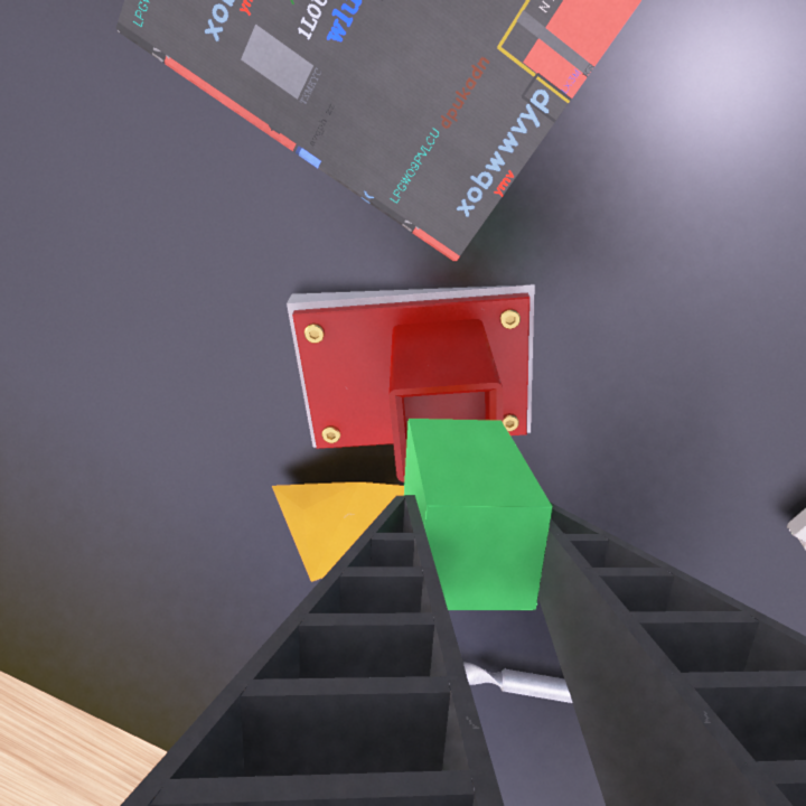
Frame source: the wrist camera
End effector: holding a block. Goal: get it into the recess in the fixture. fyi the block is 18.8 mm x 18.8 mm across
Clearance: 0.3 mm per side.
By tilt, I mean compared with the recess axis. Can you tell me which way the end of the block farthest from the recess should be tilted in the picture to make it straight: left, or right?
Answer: Left
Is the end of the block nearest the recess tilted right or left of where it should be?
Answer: left
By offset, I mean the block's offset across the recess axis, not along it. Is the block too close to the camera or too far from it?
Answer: Too close
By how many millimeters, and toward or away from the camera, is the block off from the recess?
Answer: 2.1 mm toward the camera.
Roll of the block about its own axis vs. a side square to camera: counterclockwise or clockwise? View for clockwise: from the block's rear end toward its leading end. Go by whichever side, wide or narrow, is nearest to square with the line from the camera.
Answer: Clockwise
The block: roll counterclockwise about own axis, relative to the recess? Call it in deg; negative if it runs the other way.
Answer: -8
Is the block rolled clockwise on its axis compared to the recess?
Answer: Yes
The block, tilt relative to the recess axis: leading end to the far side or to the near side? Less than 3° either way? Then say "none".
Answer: Far side
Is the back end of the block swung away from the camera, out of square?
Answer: No
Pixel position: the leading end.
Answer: (451, 461)
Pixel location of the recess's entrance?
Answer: (447, 434)
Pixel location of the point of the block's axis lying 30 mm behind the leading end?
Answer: (479, 546)
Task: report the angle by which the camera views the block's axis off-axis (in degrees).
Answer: 28°
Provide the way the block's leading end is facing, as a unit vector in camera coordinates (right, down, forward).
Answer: [-0.07, -0.35, 0.93]
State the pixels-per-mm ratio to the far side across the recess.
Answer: 3.7
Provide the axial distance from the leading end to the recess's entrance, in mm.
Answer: 13.8 mm
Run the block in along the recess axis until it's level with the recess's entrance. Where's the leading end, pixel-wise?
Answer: (447, 426)
